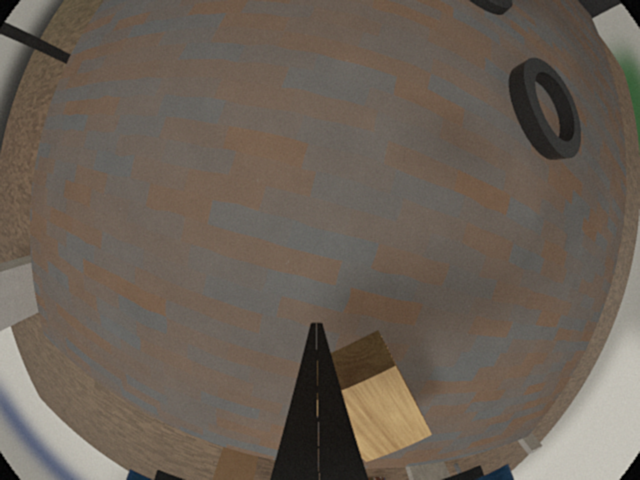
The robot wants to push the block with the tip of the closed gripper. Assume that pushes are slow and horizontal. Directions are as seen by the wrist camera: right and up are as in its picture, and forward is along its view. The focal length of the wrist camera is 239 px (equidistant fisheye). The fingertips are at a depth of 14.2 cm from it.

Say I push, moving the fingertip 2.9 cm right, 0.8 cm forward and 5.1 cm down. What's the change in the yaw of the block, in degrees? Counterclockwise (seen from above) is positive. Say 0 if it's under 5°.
0
